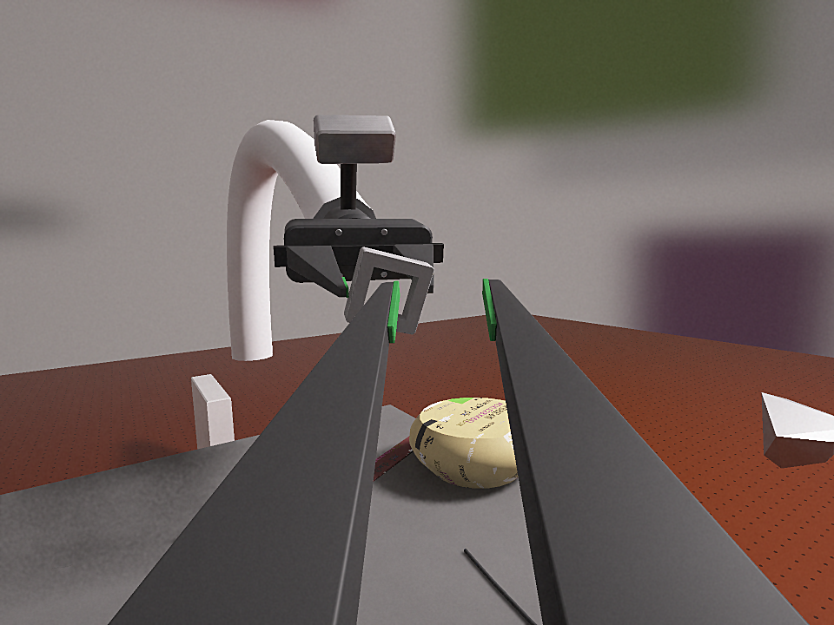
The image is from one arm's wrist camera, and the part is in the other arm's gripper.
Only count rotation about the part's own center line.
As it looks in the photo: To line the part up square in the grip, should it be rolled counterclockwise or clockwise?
counterclockwise
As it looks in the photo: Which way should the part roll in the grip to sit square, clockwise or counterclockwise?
counterclockwise
